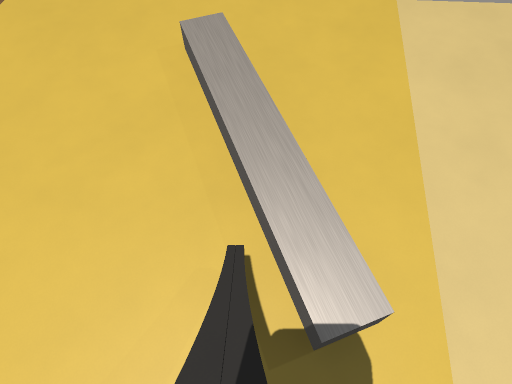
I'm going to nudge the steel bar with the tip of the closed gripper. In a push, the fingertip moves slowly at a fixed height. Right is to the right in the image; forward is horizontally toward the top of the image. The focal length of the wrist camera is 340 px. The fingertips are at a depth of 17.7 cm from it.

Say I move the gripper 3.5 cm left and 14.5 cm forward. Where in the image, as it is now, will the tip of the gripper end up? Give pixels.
[196, 70]

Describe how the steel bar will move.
It slides along with almost no turn.

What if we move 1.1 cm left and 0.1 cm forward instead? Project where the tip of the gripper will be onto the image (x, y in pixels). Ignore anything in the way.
[214, 251]

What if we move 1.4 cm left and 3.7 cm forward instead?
[214, 191]
